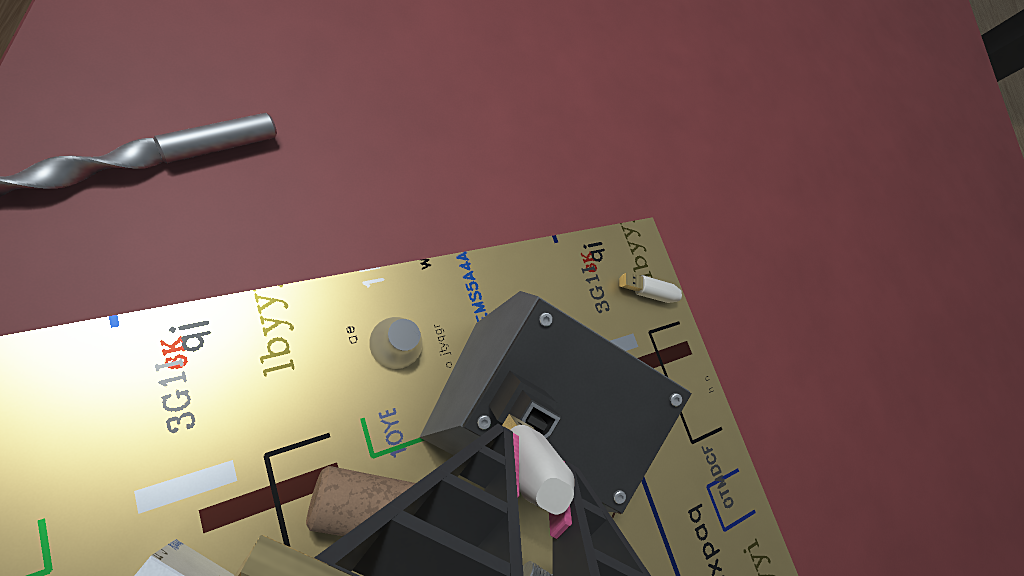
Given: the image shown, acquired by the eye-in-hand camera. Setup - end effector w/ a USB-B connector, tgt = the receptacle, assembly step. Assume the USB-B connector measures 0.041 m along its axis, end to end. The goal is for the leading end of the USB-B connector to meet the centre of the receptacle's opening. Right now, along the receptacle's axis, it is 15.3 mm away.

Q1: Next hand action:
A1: Move the USB-B connector 10.9 mm to the right and 3.4 mm toward the bottom of the picture. Then guide it straight in.
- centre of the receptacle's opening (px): [538, 423]
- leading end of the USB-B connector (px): [514, 431]
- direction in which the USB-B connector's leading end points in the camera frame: [-0.20, -0.06, 0.98]
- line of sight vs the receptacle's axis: 22.8°
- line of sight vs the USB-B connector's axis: 21.8°
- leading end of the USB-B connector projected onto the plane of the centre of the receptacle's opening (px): [503, 415]
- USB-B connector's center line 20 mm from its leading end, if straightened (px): [531, 458]
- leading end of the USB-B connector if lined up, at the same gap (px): [551, 440]
